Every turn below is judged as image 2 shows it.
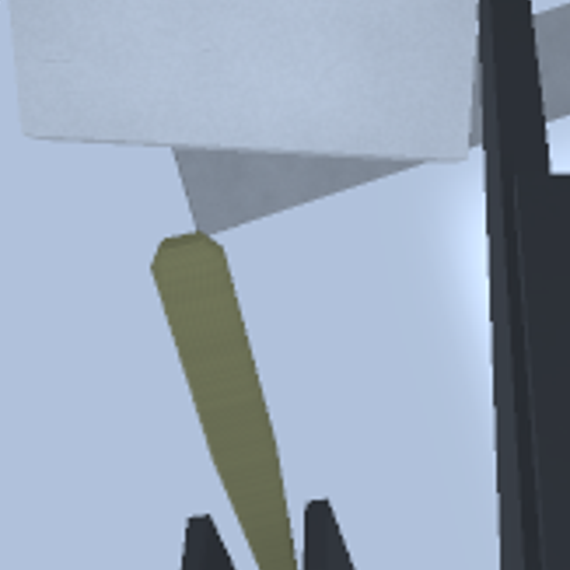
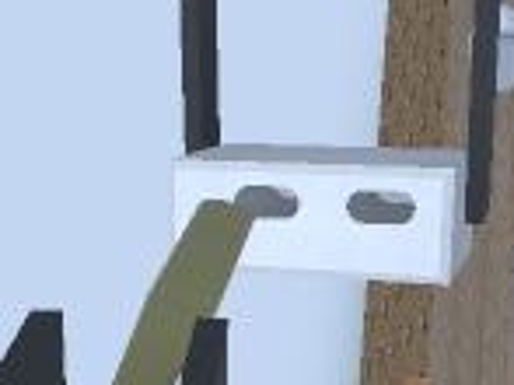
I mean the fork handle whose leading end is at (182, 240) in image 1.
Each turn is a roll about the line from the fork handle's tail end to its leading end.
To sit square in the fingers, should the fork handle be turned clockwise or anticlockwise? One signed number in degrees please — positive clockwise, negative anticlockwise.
-10
